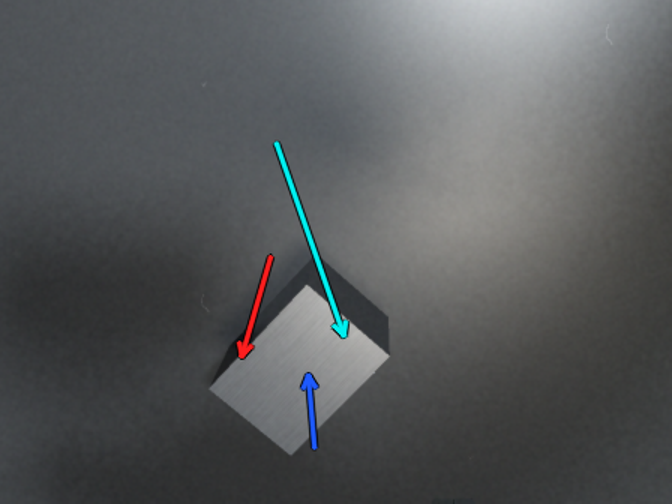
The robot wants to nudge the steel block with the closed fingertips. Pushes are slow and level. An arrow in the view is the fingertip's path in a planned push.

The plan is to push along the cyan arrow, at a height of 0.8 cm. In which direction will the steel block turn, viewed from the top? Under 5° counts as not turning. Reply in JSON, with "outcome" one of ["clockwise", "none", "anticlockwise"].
{"outcome": "clockwise"}
